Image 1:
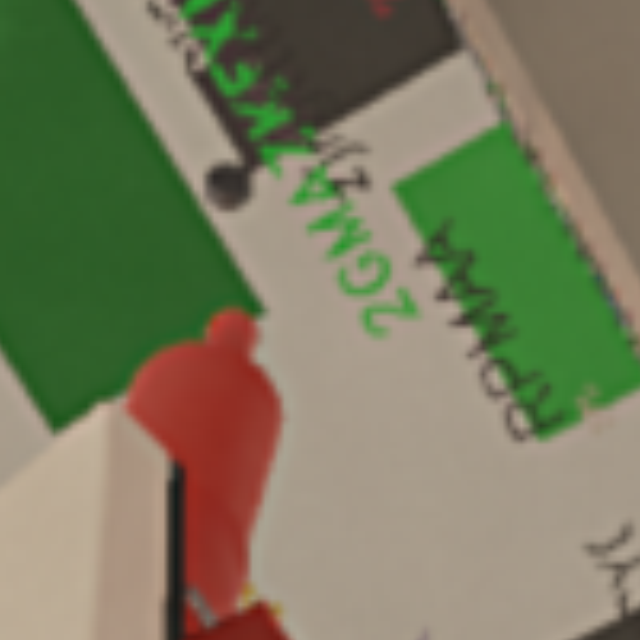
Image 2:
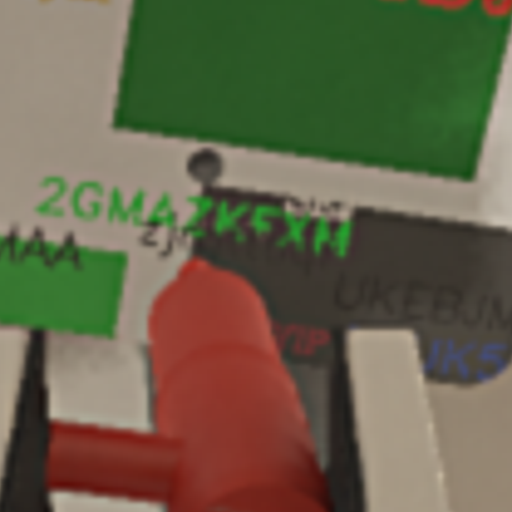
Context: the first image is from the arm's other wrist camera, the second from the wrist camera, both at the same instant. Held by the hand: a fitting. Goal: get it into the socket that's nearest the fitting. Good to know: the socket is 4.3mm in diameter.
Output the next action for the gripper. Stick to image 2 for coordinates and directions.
Tilt the fitting's back end 7 degrees away from the camera, pivoting on its tip. Shift the fitting 3 mm right and 1 mm away from the camera. Then slide it straight in.
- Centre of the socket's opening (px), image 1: x=228, y=186
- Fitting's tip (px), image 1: x=234, y=333
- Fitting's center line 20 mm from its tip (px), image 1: x=196, y=439
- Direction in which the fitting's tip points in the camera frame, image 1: [0.14, -0.46, 0.88]
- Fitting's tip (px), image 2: x=195, y=277
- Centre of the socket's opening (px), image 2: x=206, y=166
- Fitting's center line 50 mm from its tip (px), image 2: x=238, y=461
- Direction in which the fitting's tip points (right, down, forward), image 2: [-0.08, -0.34, 0.94]
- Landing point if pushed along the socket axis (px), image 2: x=179, y=159
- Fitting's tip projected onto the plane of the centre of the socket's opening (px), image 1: x=243, y=219
